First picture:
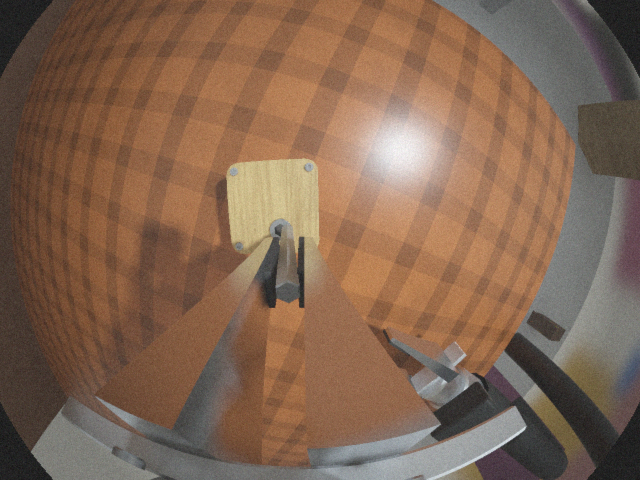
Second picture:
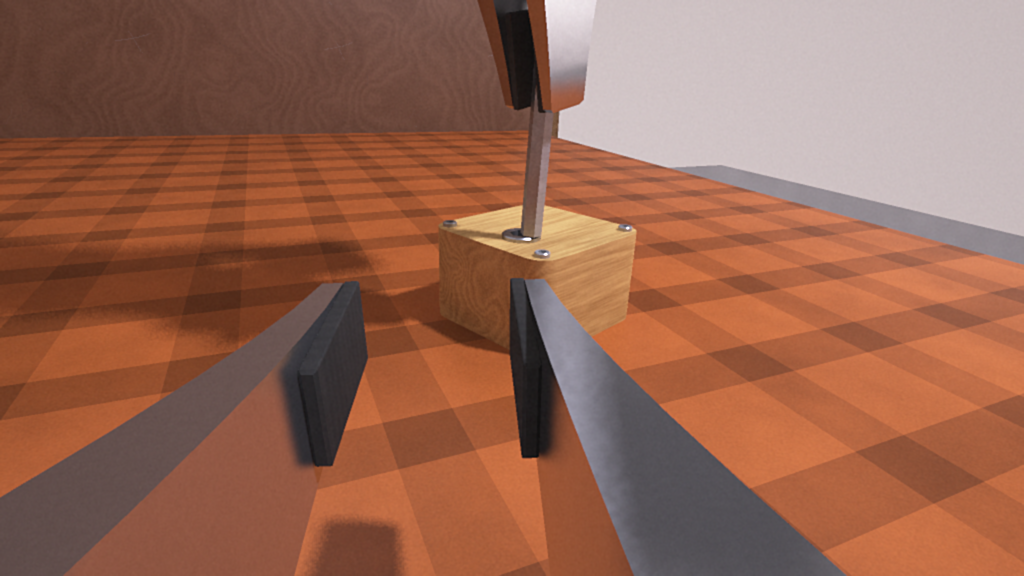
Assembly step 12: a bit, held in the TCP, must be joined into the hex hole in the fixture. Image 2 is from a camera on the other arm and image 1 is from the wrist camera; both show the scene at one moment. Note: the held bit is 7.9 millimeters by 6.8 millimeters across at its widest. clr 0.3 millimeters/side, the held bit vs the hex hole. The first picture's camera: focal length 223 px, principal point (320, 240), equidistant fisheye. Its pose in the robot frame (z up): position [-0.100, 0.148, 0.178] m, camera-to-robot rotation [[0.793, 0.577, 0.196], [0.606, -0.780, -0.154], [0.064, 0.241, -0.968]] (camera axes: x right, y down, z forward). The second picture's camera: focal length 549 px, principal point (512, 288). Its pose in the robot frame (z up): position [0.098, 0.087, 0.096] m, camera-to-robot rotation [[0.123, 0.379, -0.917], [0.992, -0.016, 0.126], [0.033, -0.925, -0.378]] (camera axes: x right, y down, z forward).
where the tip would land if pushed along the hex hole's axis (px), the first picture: (287, 229)
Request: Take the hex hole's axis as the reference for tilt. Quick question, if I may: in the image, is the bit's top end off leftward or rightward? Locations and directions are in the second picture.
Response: It is off 2° rightward.
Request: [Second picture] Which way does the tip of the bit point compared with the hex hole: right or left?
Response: Left
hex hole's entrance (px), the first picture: (280, 230)
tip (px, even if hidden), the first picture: (287, 229)
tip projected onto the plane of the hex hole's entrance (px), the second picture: (530, 235)
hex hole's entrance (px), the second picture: (521, 233)
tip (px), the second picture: (530, 234)
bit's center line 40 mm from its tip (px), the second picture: (541, 121)
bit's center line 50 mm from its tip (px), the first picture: (287, 255)
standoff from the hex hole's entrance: 0.4 mm
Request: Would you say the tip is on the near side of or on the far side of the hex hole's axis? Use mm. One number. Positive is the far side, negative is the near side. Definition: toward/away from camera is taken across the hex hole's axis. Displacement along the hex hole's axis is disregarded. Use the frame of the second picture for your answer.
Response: -2.9
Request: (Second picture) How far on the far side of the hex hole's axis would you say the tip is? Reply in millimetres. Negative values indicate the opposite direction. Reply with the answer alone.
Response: -2.9
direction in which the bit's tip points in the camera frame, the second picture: [-0.07, 0.89, 0.44]
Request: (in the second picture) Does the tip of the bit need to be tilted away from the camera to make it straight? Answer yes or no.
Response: no
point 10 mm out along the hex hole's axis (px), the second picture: (522, 206)
